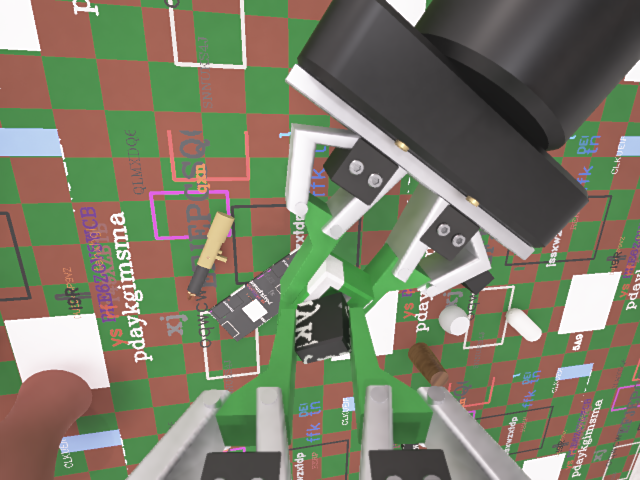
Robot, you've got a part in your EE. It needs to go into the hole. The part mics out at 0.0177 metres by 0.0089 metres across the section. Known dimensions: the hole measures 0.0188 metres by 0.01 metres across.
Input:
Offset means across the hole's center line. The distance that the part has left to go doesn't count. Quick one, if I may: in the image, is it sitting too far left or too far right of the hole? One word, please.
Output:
left

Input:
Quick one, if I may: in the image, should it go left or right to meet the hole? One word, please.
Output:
right

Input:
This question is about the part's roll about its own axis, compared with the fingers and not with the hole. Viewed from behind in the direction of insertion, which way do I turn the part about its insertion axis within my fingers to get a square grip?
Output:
Clockwise

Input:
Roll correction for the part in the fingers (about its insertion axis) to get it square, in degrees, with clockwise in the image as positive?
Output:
22°

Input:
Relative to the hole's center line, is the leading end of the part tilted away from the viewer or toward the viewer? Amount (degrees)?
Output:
2° toward

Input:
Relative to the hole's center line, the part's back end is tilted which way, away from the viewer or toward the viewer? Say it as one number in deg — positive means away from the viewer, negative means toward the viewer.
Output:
2

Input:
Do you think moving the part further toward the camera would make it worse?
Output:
Yes

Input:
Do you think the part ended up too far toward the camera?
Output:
Yes

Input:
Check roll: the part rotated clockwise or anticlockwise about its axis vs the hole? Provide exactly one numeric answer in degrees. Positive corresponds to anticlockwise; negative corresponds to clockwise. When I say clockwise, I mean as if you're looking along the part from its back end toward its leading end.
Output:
-32

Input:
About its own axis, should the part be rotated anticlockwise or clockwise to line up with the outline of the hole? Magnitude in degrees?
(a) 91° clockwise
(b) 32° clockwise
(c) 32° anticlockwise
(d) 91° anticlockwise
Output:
c

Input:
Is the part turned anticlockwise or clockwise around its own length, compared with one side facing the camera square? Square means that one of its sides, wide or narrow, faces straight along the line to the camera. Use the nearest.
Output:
anticlockwise

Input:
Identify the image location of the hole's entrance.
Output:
(326, 307)

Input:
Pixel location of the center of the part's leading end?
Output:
(323, 304)

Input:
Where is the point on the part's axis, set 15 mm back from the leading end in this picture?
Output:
(323, 335)

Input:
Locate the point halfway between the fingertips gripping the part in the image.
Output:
(322, 323)

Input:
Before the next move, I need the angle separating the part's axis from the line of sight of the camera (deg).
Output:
45

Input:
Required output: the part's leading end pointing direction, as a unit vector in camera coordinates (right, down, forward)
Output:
[0.02, -0.57, 0.82]

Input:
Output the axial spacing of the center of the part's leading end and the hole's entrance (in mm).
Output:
1

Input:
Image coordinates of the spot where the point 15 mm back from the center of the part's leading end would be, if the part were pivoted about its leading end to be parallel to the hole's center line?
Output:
(324, 334)

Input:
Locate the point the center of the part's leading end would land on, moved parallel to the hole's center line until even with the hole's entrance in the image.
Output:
(323, 303)

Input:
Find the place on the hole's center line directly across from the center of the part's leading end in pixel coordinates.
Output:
(326, 308)
